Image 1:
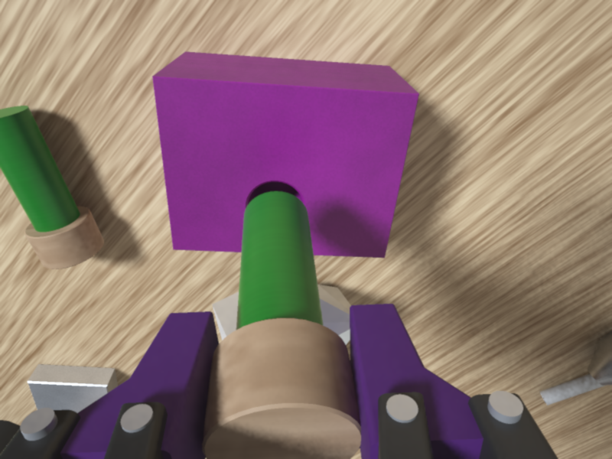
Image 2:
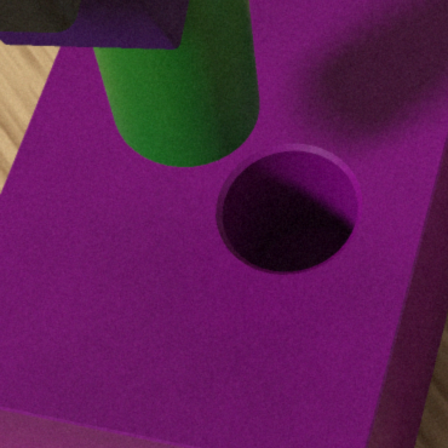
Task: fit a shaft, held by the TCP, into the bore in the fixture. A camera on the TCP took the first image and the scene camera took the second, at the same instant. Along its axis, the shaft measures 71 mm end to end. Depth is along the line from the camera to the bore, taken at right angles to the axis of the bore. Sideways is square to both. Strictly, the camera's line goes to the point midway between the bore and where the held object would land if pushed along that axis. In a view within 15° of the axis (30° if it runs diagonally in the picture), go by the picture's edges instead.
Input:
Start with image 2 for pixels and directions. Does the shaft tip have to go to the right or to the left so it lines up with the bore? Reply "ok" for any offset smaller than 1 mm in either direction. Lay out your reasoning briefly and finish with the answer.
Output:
Tip at (187, 104), bore at (289, 207)
Gap along the axis ≈ 26.5 mm
Pushed straight in, it lands at (224, 191)
Its miss has a component of 55.3 px to the left
Scale that way ≈ 6.39 px/mm
Offset = 55.3 / 6.39 = 8.7 mm
So: right

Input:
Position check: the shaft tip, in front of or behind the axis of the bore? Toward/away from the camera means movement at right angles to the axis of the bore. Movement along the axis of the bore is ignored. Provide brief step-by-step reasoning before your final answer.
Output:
Image 2: tip at (187, 104), bore at (289, 207)
Image 1: tip at (276, 218), bore at (275, 207)
Let g be the gap along the axis, d the offset away from image 2's camera, and s the offset to the right in image 2
s ≈ -8.7 mm
In image 2 it looks 18.1 mm out along the axis: 0.47 g + 0.88 d + 0.04 s = 18.1
In image 1 it looks 3.3 mm out along the axis: 0.48 g - 0.51 d + 0.71 s = 3.3
Solving: g = 26.8 mm, d = 6.6 mm
So: behind
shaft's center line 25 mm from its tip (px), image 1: (278, 273)
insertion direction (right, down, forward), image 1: [-0.03, -0.53, 0.85]
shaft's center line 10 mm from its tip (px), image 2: (179, 64)
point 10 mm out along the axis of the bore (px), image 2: (279, 177)
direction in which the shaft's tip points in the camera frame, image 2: [-0.11, 0.43, 0.90]
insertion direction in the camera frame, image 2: [0.00, 0.40, 0.92]
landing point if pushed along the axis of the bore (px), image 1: (278, 182)

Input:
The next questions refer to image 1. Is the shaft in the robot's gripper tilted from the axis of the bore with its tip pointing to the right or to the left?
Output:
left

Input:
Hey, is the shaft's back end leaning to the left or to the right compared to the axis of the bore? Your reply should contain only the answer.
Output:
right

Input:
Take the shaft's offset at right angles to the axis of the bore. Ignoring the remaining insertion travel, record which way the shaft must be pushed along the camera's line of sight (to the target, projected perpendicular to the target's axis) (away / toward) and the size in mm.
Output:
Away, 10.9 mm

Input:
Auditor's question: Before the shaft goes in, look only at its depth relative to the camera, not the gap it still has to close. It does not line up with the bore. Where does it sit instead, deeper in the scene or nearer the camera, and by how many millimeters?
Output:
Nearer the camera, 10.9 mm
